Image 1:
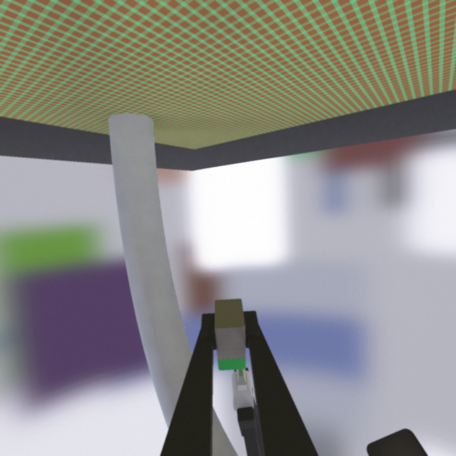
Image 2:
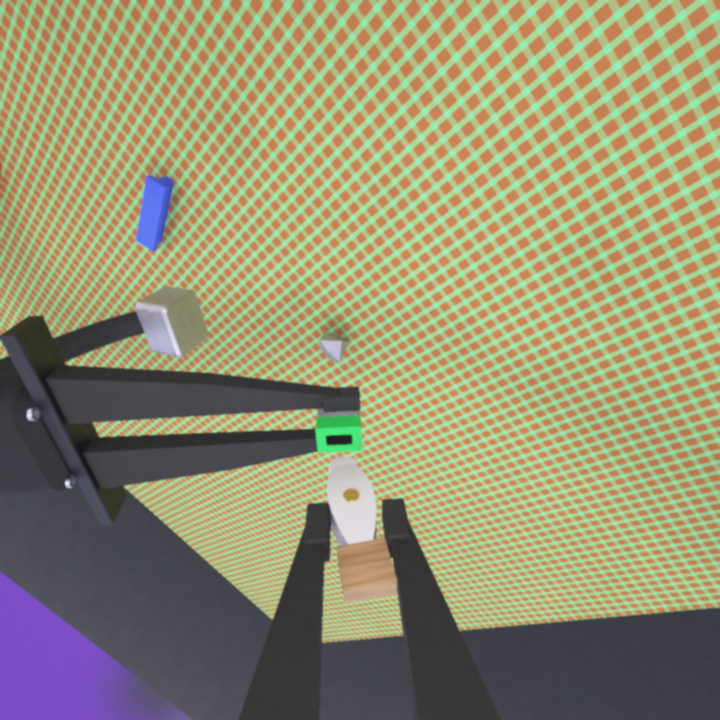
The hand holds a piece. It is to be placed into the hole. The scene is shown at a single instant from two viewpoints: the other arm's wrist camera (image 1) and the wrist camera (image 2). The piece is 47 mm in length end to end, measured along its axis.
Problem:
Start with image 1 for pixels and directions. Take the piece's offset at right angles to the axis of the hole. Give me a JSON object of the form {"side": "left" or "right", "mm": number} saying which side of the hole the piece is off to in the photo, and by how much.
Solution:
{"side": "right", "mm": 4.0}
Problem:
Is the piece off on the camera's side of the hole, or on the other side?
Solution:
the other side
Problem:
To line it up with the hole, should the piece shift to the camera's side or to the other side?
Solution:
the camera's side
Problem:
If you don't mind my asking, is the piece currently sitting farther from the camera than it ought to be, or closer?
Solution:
farther
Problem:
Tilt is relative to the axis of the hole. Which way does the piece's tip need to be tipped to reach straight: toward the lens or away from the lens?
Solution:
Away from the lens, by 9°.
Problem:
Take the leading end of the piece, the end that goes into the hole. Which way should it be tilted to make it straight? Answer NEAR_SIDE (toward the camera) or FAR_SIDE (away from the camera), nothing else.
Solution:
FAR_SIDE
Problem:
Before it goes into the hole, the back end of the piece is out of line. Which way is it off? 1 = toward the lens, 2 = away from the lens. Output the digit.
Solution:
2
